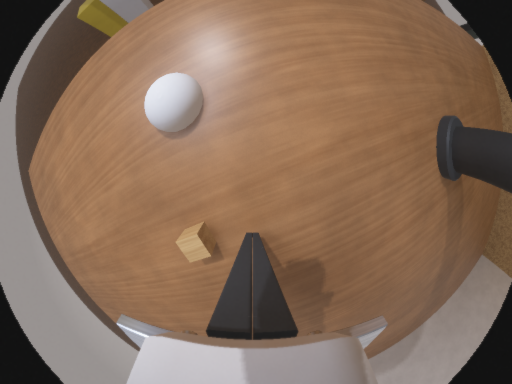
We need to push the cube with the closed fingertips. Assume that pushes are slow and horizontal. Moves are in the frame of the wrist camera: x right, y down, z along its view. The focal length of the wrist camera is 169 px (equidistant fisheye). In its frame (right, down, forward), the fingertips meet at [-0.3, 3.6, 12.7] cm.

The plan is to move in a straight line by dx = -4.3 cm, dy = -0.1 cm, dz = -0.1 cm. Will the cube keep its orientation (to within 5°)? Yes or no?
No
